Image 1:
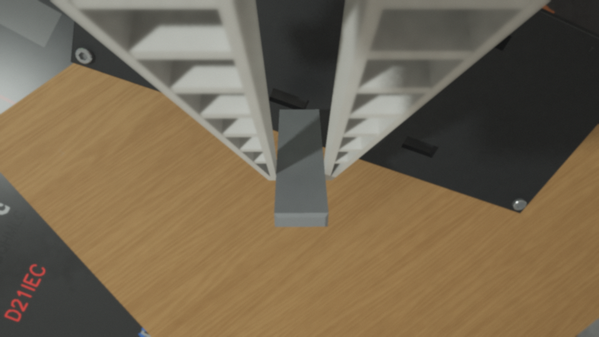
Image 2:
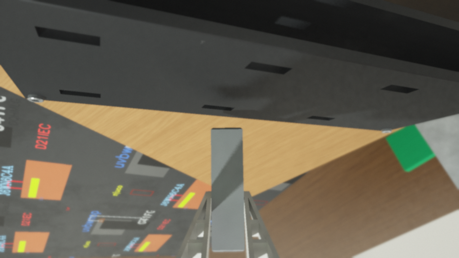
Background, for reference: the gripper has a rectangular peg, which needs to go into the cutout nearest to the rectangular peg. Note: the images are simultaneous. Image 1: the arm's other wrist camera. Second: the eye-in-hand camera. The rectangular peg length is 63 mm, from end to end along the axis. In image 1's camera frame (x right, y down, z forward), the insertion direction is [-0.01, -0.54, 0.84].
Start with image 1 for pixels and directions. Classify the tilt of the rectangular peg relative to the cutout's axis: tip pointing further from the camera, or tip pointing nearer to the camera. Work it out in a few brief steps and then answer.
If it were straight, the rectangular peg would be seen about 26° from end-on
It's seen about 31° from end-on
Its back end leans 31 - 26 = 5° further from the camera, so its tip points nearer to the camera
Answer: Nearer
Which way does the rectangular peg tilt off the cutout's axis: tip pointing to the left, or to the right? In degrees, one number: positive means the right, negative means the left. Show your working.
Tip at (299, 114)
50 mm back along its center line: (300, 194)
If it were straight, that would be at (299, 182)
The difference has a component of 1.3 px to the right
At about 3.07 px/mm, that's 1.3 / 3.07 = 0.4 mm
Its back end leans asin(0.4 / 50) = 0° that way
Answer: 0
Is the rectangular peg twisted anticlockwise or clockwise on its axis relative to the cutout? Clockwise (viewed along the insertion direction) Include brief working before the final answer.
Across its tip, its midline runs from (282, 114) to (316, 114)
Matched to the cutout, that would run from (283, 109) to (315, 119)
So it's rolled about 21° anticlockwise
Answer: Anticlockwise
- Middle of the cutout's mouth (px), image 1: (288, 100)
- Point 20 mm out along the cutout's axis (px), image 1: (288, 121)
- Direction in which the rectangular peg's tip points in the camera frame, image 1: [-0.01, -0.62, 0.78]
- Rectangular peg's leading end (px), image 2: (226, 128)
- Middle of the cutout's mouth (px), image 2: (218, 107)
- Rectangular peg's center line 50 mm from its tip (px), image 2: (227, 225)
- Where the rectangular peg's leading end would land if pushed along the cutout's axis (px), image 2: (226, 108)
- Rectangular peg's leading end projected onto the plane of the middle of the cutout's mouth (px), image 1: (299, 103)
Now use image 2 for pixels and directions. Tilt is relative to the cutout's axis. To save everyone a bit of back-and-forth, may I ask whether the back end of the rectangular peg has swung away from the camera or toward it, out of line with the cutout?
Away
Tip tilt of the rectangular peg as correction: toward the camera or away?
As correction, the tip should be tilted 6° away from the camera.
